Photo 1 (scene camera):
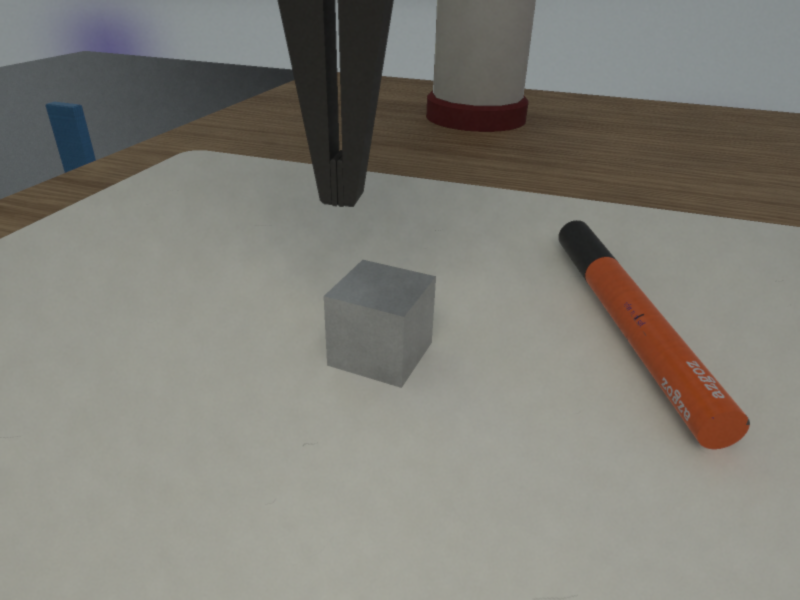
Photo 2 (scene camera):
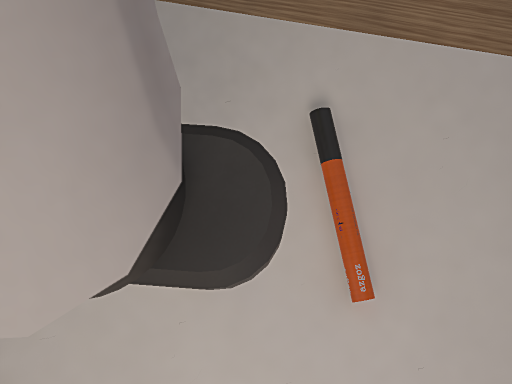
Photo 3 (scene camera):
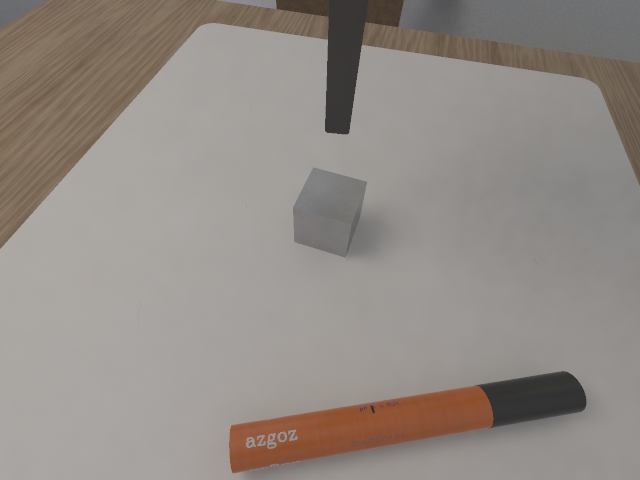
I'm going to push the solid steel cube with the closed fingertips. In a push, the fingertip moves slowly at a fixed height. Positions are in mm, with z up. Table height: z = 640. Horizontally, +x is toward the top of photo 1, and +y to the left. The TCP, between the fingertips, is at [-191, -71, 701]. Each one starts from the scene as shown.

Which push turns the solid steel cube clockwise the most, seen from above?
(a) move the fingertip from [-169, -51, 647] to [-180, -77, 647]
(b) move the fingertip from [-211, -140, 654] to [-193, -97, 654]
(a)

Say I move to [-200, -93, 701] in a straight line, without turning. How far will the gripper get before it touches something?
All the way

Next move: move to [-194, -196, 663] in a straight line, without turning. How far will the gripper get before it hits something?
All the way

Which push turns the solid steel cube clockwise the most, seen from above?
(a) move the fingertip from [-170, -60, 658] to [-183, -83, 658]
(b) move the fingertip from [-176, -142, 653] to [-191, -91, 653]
(a)

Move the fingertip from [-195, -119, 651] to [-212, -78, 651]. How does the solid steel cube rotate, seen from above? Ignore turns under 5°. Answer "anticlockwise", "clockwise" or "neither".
clockwise

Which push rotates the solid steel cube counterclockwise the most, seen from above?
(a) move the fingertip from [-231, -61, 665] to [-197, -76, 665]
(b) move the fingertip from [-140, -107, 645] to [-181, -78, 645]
(b)

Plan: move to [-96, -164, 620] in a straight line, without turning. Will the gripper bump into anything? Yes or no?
Yes
